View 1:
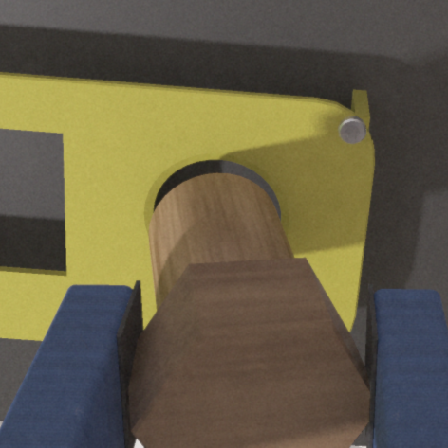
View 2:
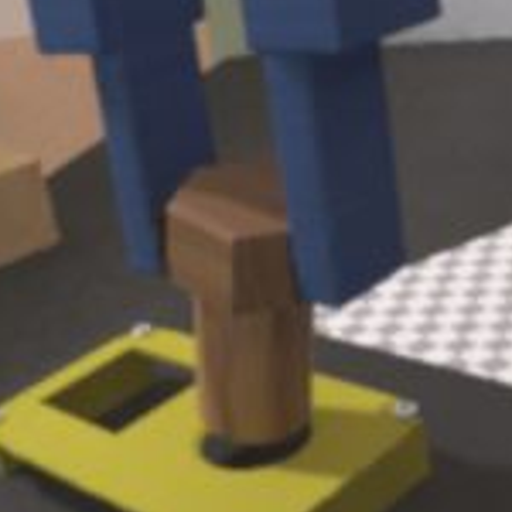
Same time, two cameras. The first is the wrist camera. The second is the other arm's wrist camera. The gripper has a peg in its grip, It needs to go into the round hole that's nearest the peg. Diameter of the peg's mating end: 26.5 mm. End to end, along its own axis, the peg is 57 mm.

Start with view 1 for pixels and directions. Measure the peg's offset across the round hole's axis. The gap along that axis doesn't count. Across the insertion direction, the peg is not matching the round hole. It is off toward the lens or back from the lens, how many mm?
Toward the lens, 1 mm.

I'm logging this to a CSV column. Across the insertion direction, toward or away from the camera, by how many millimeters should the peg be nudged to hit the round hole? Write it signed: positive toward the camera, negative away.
-1

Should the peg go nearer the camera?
No

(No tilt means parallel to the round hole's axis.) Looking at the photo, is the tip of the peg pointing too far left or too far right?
It's pointing too far left.

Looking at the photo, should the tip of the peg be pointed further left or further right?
It should be pointed further right.

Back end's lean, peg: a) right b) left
a

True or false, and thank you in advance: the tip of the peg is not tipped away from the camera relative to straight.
False

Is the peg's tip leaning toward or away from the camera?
It's leaning away from the camera.

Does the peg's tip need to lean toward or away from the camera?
It needs to lean toward the camera.
